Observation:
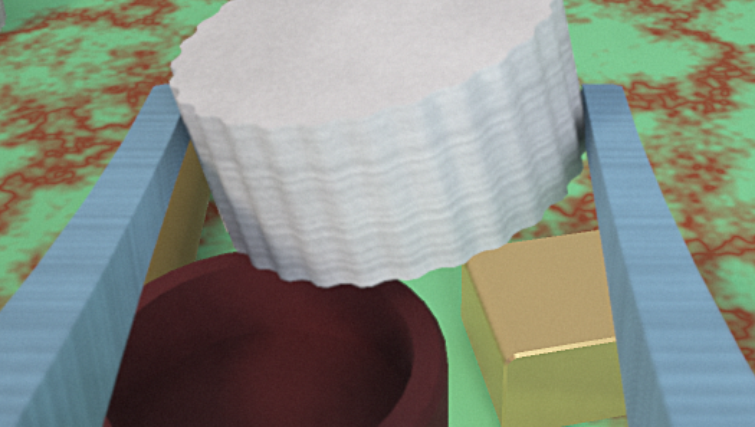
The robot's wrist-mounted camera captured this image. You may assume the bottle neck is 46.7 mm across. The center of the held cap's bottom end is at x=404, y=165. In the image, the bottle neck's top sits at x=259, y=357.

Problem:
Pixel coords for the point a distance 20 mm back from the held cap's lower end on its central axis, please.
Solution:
x=369, y=42
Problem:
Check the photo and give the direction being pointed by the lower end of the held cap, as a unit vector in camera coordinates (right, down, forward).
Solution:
[0.22, 0.86, 0.47]
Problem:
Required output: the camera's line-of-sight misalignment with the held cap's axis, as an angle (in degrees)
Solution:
59 degrees
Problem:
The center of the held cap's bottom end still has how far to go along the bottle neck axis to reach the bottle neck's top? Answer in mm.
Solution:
8.5 mm
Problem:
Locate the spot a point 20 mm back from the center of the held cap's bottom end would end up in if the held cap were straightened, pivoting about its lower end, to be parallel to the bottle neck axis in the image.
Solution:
x=401, y=40
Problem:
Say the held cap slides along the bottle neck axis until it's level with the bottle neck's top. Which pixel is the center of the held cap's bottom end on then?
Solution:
x=406, y=214
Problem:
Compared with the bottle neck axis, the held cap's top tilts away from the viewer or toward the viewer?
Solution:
Away
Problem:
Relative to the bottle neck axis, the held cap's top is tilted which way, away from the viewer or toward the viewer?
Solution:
Away
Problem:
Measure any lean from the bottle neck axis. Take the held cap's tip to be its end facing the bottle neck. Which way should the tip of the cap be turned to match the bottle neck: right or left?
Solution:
Left
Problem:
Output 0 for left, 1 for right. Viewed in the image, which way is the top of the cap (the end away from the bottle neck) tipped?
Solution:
0
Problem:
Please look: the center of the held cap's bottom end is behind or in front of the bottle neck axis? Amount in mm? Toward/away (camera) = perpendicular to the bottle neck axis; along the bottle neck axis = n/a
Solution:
Behind, 28.0 mm
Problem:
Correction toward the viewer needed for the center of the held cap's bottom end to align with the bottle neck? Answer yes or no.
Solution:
Yes
